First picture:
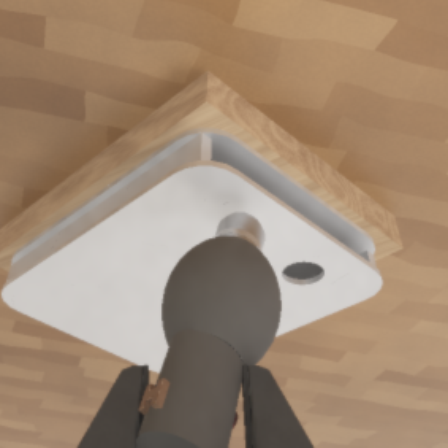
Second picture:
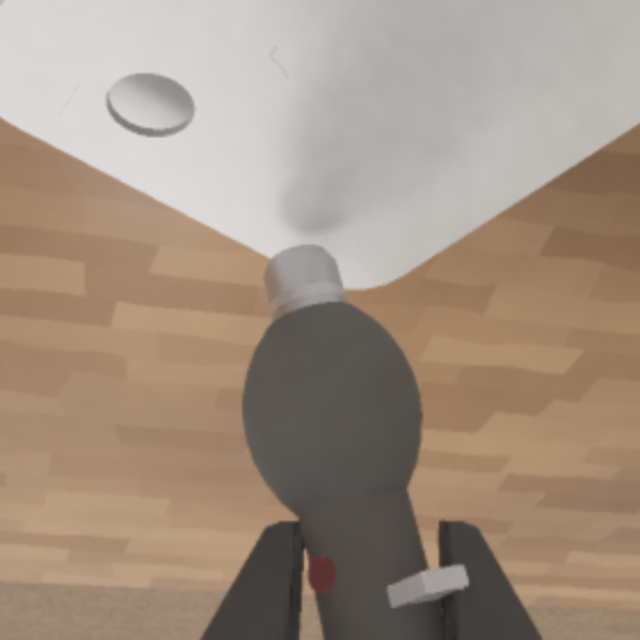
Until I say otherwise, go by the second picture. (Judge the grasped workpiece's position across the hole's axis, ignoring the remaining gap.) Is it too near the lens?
No

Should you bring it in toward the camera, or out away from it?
In toward the camera

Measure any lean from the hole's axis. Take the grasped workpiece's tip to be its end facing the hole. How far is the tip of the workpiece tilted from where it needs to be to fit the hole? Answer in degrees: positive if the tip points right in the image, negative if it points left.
-14°

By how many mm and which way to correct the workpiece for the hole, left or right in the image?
21.0 mm left

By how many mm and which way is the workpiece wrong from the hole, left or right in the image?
21.0 mm right

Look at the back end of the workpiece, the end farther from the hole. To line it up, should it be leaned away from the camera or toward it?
Toward it

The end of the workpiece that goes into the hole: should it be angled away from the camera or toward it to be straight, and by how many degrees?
Away from the camera, 9°

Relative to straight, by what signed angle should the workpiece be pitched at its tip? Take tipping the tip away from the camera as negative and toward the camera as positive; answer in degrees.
-9°
